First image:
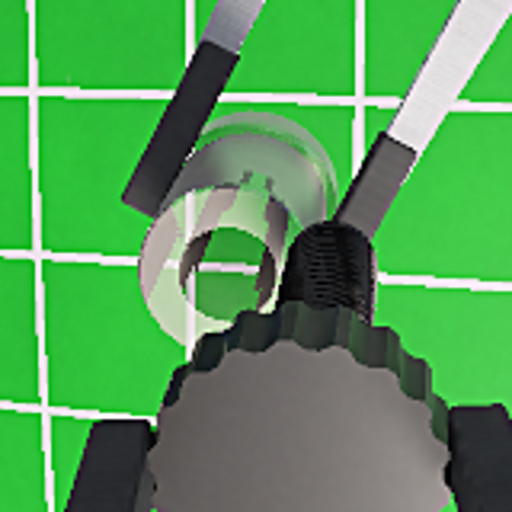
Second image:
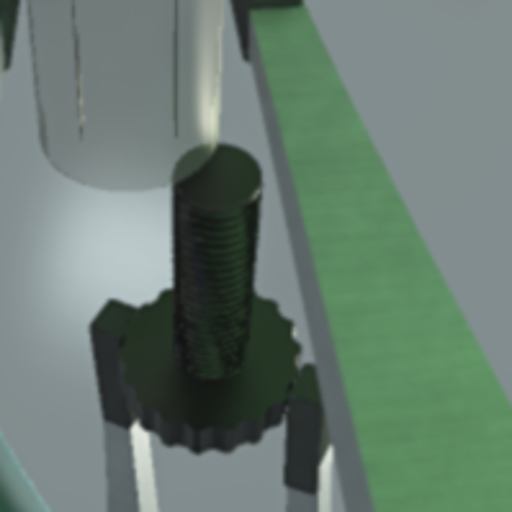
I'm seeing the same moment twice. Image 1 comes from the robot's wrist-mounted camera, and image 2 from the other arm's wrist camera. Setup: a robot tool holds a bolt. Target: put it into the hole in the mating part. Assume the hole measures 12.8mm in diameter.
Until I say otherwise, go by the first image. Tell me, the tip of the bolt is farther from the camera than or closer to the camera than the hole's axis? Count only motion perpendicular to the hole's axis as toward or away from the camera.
closer
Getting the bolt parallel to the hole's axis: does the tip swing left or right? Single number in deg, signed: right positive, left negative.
-1
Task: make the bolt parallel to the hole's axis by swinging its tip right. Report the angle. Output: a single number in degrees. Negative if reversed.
-1
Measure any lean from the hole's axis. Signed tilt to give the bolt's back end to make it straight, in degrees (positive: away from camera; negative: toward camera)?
-5°
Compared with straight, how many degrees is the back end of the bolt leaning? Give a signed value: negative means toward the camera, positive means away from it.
+5°
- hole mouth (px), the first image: (227, 274)
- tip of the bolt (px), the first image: (332, 262)
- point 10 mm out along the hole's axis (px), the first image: (219, 300)
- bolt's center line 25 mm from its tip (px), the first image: (318, 348)
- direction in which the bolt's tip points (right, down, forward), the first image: [0.05, -0.42, 0.91]
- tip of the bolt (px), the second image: (217, 174)
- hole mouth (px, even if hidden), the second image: (128, 131)
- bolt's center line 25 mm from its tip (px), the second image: (213, 284)
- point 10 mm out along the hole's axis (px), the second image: (130, 184)
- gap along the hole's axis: 1 mm
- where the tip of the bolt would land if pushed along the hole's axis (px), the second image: (217, 170)
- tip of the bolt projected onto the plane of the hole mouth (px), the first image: (332, 260)
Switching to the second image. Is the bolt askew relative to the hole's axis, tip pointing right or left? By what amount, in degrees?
0°
